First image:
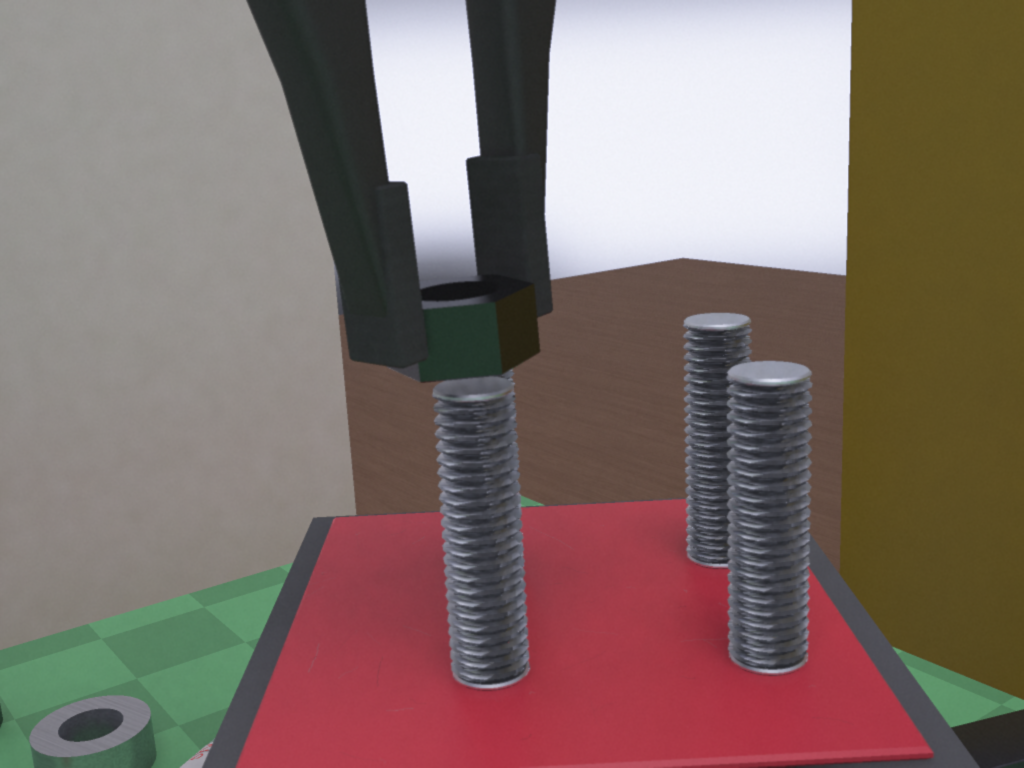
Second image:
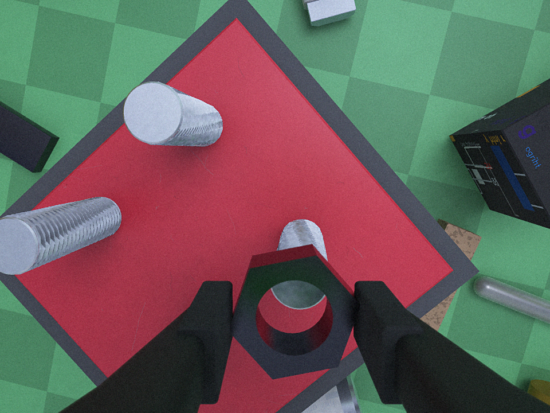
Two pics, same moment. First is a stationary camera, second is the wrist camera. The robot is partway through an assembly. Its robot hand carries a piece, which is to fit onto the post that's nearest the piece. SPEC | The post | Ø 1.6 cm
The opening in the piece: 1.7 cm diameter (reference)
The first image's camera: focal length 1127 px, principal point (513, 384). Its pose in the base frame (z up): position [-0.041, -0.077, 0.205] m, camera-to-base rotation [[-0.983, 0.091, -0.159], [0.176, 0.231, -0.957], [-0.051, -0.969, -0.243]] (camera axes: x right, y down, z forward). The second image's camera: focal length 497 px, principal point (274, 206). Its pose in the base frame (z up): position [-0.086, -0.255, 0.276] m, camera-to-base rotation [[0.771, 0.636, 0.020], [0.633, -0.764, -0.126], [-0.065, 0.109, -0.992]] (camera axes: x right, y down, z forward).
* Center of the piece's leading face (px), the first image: (463, 360)
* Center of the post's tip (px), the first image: (473, 385)
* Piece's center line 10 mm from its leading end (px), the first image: (457, 309)
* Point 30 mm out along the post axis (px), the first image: (463, 225)
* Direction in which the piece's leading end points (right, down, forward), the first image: [0.09, 0.95, 0.29]
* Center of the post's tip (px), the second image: (299, 280)
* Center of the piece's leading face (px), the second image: (292, 299)
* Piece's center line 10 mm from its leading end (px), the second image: (293, 313)
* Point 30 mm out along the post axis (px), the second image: (296, 320)
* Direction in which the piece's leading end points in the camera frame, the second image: [0.00, -0.11, 0.99]
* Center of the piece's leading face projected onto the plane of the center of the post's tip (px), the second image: (292, 295)
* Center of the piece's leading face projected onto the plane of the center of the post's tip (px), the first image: (464, 381)
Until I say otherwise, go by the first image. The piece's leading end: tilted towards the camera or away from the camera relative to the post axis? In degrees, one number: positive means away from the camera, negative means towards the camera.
3
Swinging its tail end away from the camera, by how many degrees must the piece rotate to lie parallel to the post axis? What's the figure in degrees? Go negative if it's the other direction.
3
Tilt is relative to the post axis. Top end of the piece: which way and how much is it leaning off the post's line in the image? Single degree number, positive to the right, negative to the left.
-3°
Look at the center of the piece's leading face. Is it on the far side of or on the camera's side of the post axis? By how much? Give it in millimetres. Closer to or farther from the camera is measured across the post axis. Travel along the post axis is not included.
Far side, 3.8 mm
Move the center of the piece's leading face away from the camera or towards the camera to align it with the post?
Towards
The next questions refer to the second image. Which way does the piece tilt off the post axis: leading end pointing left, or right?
Left
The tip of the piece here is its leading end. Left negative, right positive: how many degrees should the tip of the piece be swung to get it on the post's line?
4°
